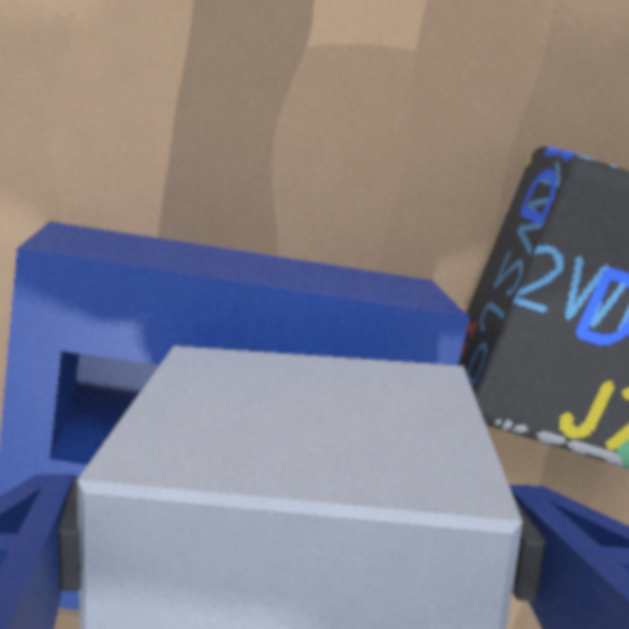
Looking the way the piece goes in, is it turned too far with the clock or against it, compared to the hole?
Against it

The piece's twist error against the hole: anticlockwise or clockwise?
The twist error is anticlockwise.

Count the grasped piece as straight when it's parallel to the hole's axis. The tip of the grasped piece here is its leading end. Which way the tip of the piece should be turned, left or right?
It should be turned to the left.

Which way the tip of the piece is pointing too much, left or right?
It points too much to the right.

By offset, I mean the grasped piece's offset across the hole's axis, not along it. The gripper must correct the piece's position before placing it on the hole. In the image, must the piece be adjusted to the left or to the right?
To the left

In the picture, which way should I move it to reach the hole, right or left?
left

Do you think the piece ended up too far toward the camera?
Yes
